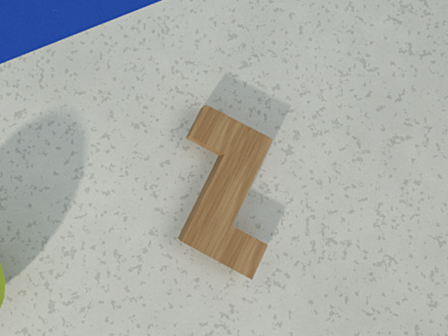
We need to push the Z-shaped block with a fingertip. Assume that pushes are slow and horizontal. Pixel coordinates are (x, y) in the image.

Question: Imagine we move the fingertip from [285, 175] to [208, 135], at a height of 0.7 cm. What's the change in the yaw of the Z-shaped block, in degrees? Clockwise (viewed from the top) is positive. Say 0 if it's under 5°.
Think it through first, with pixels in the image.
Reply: In the image, it goes mostly left.
The center of mass is at [224, 189].
The push's line passes above the center of mass.
Pushing left, above the center of mass, turns it counterclockwise.
Answer: -45
